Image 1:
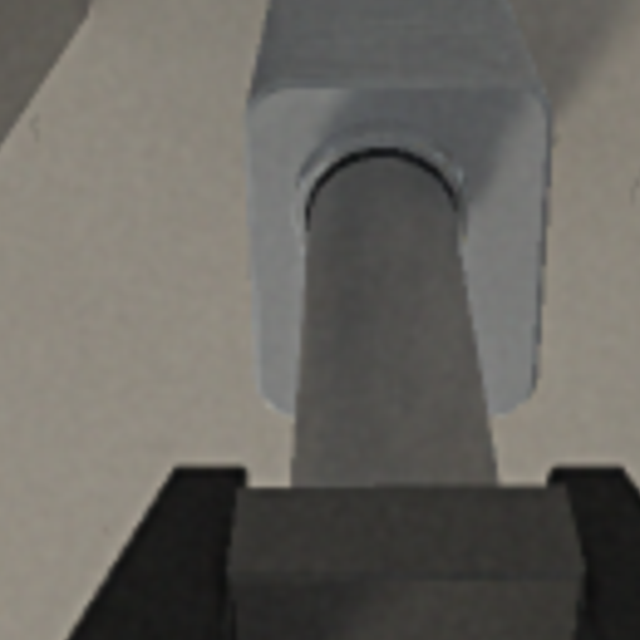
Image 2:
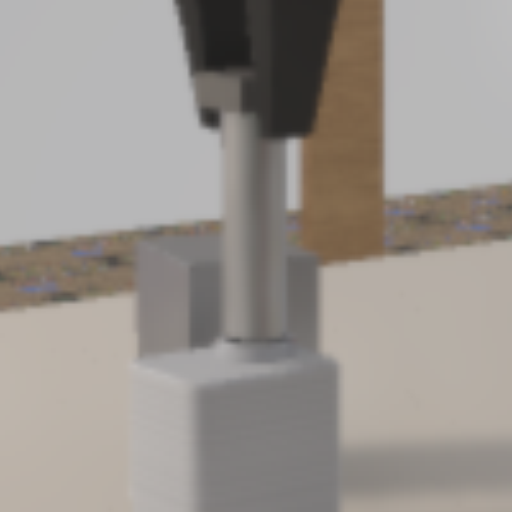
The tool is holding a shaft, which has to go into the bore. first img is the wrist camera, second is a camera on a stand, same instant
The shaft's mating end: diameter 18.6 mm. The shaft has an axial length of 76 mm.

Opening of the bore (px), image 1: (381, 217)
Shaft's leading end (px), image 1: (381, 224)
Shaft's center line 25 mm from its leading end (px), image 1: (386, 329)
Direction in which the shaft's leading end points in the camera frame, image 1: [0.00, -0.40, 0.92]
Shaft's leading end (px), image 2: (255, 332)
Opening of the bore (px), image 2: (256, 337)
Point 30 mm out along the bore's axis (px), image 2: (255, 236)
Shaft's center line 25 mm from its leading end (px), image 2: (254, 248)
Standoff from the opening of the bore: 1.5 mm
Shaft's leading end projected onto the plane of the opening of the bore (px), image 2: (255, 337)
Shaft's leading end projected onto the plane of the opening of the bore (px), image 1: (381, 219)
